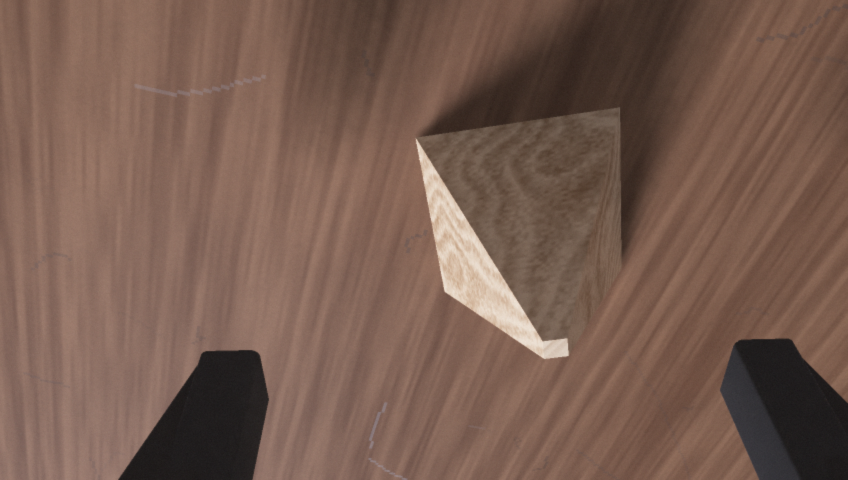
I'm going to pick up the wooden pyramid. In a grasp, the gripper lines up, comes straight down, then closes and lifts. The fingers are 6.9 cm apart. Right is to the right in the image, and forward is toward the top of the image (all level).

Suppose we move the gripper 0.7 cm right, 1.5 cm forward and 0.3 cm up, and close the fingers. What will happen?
It's held firmly, and lifts cleanly.

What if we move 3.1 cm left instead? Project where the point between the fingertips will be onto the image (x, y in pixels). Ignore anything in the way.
(289, 372)

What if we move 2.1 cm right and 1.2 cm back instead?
(621, 424)
